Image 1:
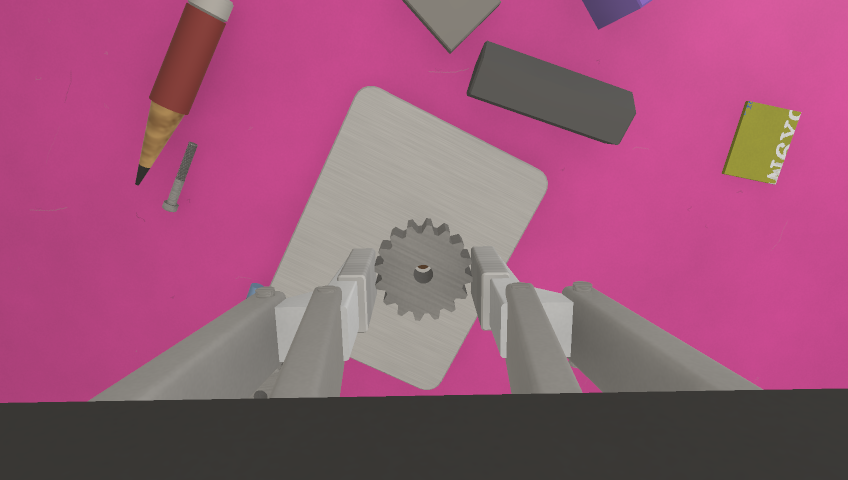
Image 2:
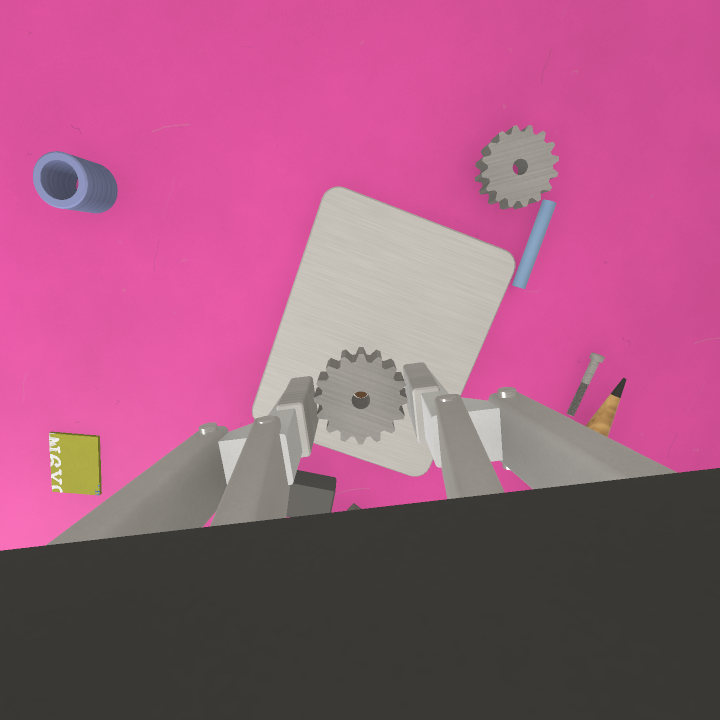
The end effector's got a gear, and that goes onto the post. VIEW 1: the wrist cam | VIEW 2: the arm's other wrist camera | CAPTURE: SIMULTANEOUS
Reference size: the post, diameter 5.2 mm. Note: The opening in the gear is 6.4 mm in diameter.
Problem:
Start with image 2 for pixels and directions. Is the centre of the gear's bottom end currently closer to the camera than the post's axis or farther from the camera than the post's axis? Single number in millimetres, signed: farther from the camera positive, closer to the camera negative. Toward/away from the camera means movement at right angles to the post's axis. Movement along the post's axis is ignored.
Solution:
-0.5
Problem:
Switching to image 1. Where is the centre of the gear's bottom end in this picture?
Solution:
[423, 263]
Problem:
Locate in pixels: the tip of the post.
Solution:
[422, 262]
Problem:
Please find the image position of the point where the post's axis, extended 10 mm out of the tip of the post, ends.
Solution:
[423, 270]
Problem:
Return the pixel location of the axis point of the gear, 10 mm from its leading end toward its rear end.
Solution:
[423, 272]
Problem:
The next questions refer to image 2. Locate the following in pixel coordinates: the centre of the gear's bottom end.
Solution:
[360, 389]
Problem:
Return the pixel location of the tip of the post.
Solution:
[361, 391]
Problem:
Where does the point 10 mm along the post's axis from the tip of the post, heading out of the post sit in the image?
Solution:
[361, 399]
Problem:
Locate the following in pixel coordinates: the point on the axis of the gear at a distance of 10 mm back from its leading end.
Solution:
[360, 398]
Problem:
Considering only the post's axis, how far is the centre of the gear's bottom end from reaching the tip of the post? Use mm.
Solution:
0.2 mm
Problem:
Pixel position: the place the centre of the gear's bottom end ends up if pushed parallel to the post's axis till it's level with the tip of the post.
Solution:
[360, 389]
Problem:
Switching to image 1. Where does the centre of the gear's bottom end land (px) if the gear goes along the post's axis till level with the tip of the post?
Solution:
[423, 263]
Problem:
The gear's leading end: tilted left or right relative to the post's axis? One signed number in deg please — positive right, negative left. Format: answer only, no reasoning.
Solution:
0
